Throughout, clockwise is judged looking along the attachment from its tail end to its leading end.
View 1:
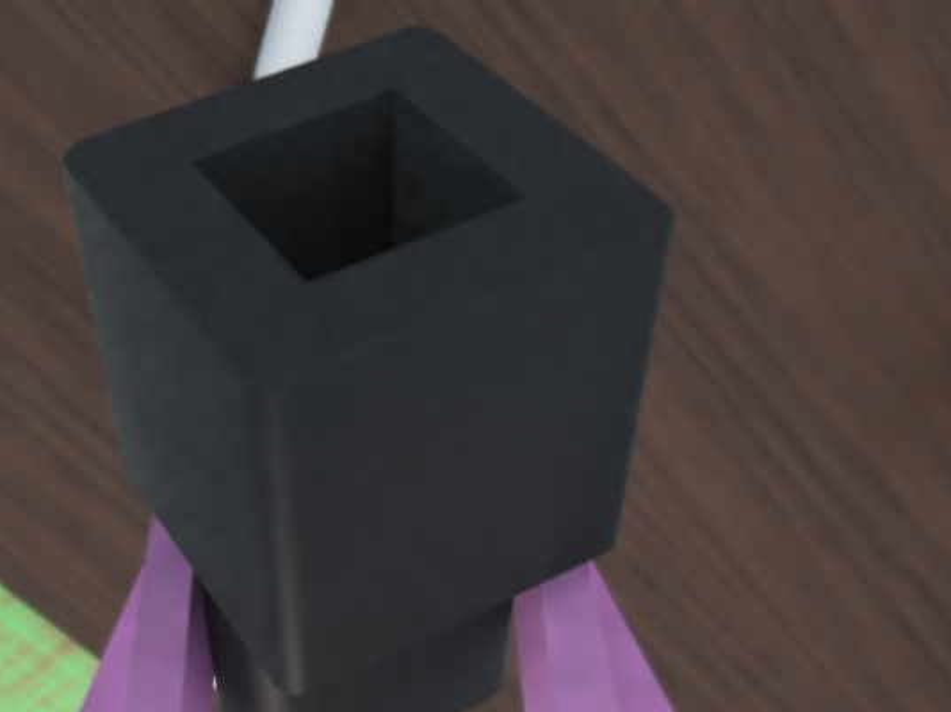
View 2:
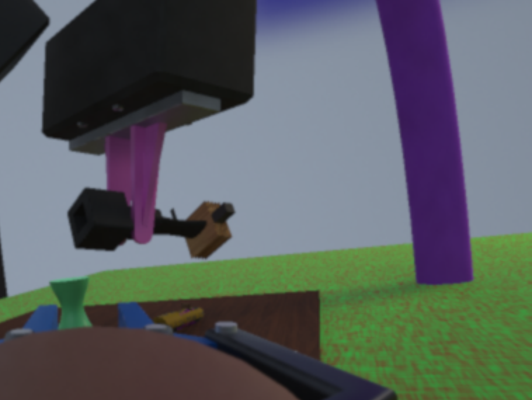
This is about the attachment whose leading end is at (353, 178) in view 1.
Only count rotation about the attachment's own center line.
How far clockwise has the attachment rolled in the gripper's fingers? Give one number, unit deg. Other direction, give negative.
29.3
